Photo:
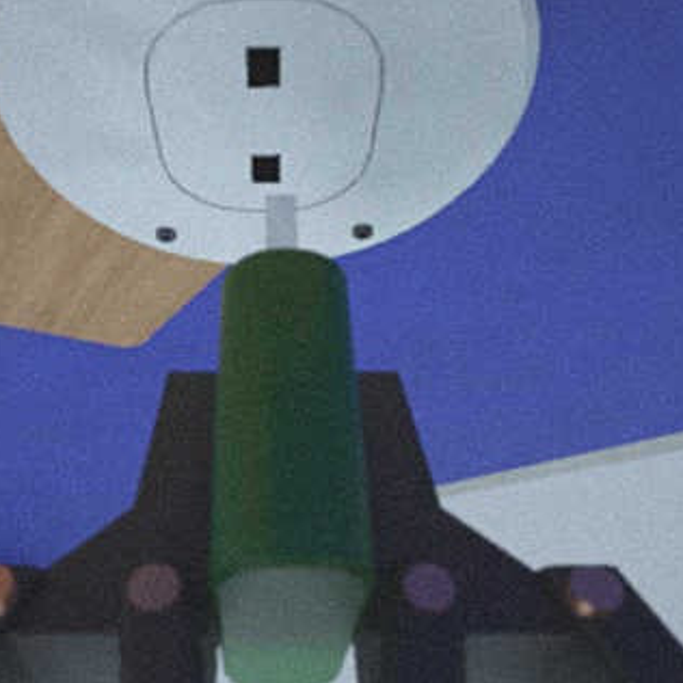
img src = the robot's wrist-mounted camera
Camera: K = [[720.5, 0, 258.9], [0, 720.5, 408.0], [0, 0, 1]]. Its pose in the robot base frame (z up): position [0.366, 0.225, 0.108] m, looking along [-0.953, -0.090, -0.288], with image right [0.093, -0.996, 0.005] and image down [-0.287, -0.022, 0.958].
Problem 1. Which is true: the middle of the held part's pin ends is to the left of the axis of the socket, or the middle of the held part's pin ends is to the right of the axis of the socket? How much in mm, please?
Right, 1.9 mm

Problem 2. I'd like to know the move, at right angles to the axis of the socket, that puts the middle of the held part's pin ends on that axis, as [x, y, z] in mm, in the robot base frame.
[0.0, 1.9, 0.0]

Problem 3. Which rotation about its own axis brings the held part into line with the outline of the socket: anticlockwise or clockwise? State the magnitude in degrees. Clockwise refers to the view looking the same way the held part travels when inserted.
Anticlockwise, 1°

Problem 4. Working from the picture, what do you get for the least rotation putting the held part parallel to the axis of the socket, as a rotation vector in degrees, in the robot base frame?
[1, -11, 0]

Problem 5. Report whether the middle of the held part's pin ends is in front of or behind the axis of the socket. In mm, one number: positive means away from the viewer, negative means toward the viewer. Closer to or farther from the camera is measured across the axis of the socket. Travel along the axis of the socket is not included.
0.2

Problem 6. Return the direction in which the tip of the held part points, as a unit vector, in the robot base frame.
[-0.29, -0.03, -0.96]

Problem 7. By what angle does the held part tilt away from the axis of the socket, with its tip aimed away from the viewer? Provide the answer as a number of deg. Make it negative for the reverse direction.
11

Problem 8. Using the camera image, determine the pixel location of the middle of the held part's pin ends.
(278, 268)

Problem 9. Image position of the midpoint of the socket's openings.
(264, 122)

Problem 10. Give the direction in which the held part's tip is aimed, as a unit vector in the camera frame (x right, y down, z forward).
[0.00, -0.83, 0.55]

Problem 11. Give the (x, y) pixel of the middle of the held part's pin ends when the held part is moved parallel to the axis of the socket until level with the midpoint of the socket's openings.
(276, 123)
